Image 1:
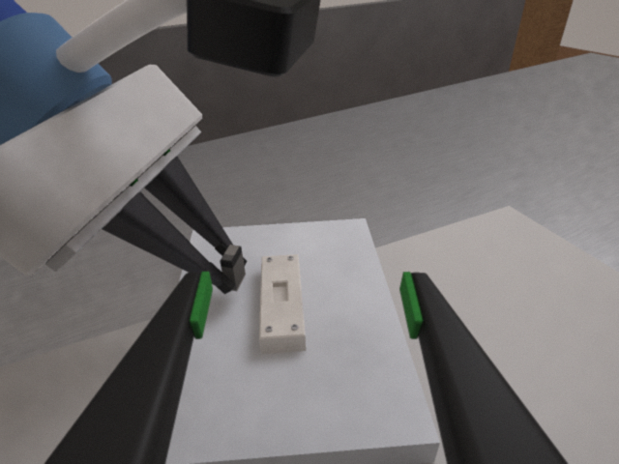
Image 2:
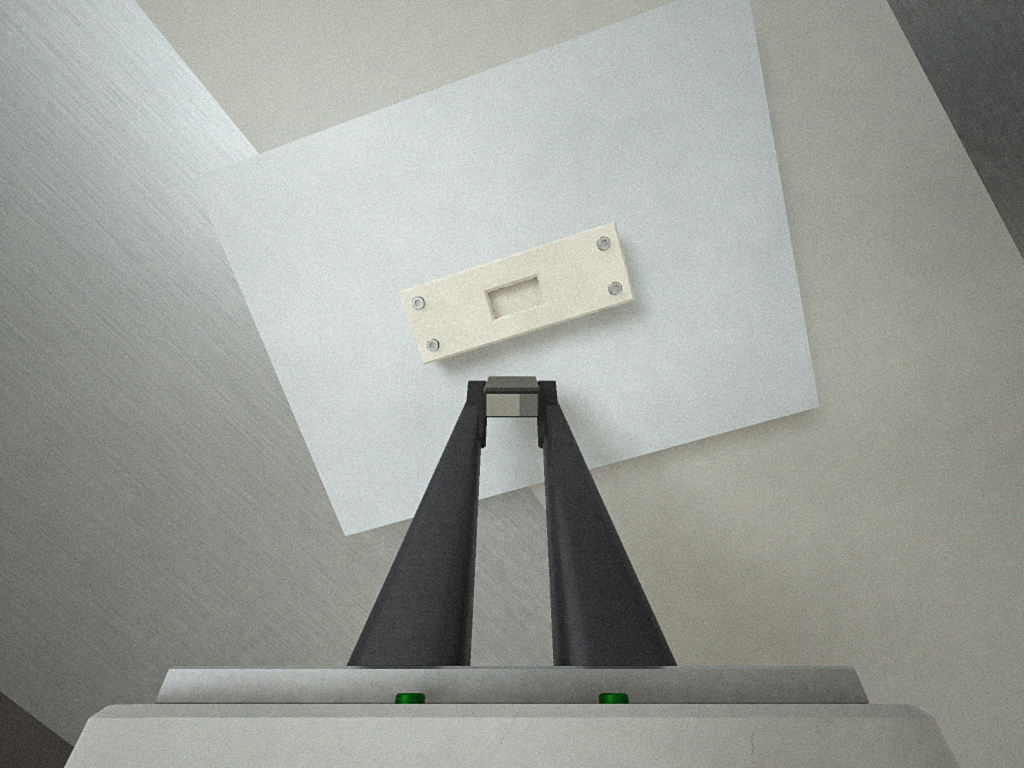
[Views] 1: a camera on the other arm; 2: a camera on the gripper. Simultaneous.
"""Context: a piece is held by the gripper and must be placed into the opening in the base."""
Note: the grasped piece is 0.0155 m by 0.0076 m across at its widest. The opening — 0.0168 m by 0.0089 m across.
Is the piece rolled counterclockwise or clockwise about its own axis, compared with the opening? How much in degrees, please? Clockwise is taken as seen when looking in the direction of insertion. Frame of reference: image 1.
clockwise, 17°
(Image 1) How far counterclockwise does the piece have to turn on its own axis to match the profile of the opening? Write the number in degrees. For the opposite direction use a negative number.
17
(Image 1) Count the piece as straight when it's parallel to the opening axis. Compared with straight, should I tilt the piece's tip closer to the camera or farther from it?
Closer to the camera.
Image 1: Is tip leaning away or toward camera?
away
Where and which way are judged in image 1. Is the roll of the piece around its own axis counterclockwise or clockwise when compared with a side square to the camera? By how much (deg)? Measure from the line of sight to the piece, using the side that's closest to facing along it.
clockwise, 28°
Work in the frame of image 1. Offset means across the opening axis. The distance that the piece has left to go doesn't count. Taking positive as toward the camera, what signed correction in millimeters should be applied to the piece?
+12.9 mm
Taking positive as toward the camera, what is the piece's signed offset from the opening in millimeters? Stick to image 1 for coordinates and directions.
-12.9 mm
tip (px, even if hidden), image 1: x=235, y=282
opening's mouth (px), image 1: x=279, y=290
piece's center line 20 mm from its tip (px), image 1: x=231, y=258
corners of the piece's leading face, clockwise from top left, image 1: x=235, y=274, x=244, y=275, x=236, y=291, x=227, y=289
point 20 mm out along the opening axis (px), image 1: x=277, y=265
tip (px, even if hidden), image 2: x=512, y=386
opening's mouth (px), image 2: x=516, y=298
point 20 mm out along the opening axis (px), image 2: x=514, y=298
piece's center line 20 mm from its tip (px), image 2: x=512, y=400
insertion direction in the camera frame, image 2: [0.03, -0.20, 0.98]
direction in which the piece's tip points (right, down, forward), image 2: [0.00, -0.19, 0.98]
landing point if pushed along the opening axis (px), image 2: x=512, y=386
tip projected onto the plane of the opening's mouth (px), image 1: x=236, y=283
